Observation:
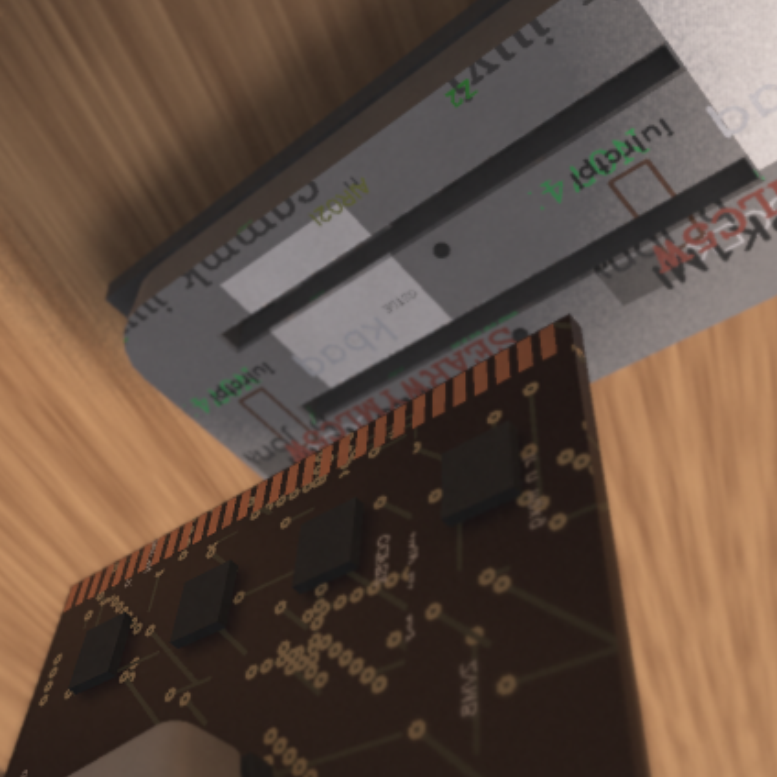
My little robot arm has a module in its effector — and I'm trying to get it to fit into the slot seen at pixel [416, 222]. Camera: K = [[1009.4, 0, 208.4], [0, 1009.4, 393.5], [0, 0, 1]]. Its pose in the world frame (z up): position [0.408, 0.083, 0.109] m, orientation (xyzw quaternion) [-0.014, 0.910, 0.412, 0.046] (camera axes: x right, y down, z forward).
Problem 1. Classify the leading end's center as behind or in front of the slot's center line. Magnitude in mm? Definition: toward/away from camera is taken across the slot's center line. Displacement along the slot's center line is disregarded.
3 mm behind
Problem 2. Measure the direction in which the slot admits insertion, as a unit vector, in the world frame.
[-0.09, 0.09, -0.99]
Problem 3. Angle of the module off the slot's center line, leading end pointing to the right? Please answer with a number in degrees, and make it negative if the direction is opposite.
0
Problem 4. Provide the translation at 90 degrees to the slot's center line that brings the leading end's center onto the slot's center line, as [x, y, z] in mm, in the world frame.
[-10.5, -3.5, 0.6]
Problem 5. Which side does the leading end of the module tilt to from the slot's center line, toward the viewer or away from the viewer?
away
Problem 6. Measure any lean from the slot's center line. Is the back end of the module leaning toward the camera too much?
Yes
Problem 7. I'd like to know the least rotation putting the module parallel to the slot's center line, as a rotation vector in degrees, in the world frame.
[-2, 0, 0]
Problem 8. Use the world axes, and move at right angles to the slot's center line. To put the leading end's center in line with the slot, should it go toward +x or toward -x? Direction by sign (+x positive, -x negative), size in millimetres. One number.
-11
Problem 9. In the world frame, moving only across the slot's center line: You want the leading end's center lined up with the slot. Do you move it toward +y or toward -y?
-y
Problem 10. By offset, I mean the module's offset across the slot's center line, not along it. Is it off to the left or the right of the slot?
left
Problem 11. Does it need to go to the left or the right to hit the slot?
right
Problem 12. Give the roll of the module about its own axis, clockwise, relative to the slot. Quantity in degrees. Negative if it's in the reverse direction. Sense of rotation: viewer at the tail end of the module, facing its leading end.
0
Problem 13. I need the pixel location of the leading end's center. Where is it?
(280, 477)
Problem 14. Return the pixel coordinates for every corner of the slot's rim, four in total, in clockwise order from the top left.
(220, 335), (664, 45), (681, 69), (237, 350)
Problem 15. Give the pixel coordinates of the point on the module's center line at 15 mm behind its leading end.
(257, 607)
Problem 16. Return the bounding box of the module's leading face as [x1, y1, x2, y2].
[77, 318, 569, 589]
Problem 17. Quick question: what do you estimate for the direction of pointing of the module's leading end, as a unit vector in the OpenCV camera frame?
[0.18, -0.65, 0.74]
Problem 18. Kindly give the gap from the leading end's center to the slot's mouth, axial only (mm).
39
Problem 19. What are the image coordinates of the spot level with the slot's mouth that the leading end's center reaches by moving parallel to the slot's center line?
(324, 237)
